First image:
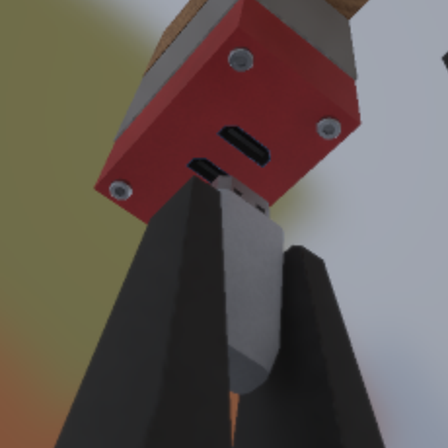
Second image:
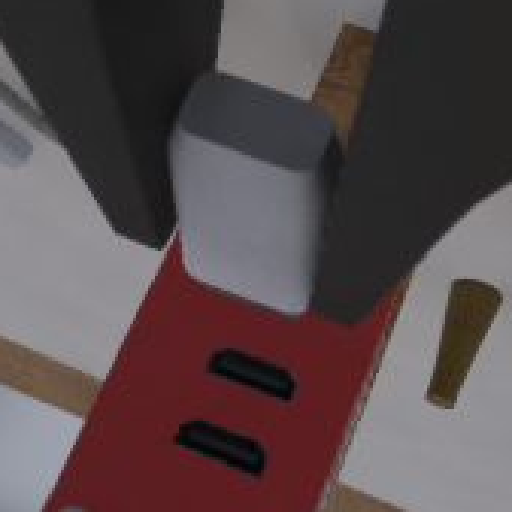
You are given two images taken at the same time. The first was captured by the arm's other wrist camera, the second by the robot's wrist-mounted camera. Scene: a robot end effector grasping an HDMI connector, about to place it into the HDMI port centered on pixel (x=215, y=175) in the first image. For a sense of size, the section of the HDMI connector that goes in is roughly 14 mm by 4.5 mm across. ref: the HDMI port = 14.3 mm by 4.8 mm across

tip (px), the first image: [243, 194]
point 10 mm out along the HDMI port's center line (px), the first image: [210, 198]
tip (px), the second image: [255, 291]
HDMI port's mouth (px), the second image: [222, 445]
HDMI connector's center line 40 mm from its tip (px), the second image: [256, 142]
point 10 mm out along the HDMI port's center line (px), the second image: [220, 427]
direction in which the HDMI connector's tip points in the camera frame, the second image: [-0.02, 0.40, 0.92]
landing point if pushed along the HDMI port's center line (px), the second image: [255, 352]
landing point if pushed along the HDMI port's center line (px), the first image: [252, 133]
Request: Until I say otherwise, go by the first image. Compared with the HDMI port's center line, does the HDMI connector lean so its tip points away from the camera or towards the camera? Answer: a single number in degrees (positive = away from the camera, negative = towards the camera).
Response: 0
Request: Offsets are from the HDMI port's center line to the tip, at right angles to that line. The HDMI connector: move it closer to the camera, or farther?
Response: Farther
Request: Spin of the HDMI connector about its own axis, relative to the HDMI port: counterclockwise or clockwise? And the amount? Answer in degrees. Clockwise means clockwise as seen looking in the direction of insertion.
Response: 0°
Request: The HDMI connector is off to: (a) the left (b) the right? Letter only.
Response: b
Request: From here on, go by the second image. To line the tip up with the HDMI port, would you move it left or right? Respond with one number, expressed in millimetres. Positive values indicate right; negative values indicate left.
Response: -5.8
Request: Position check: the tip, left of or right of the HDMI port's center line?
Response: right
